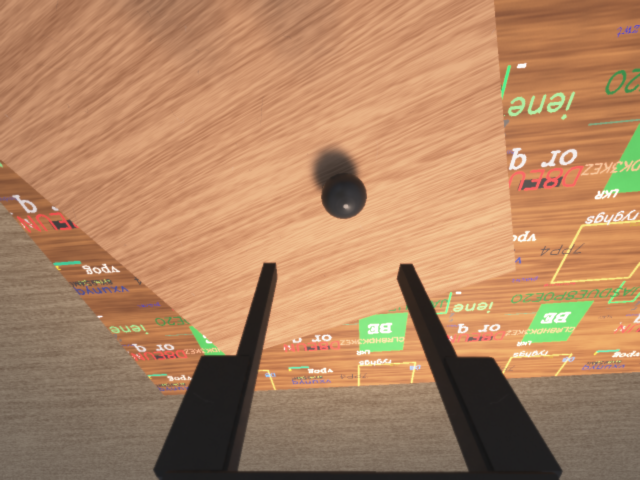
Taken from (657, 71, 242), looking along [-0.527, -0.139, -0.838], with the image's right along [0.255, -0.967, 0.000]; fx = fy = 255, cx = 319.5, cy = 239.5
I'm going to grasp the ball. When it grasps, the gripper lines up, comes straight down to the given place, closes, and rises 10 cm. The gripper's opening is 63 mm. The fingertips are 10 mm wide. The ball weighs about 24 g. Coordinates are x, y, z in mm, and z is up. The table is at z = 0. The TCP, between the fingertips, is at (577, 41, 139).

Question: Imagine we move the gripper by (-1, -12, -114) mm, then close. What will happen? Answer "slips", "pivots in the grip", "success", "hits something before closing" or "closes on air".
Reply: success

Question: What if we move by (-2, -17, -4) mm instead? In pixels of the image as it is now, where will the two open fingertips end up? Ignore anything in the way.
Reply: (308, 272) and (423, 273)
